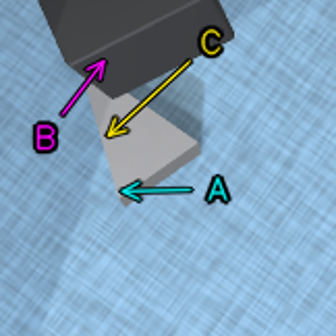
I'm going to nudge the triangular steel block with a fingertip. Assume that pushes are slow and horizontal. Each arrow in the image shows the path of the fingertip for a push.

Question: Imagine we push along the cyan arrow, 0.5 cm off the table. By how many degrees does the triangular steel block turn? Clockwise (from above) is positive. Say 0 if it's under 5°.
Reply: 24
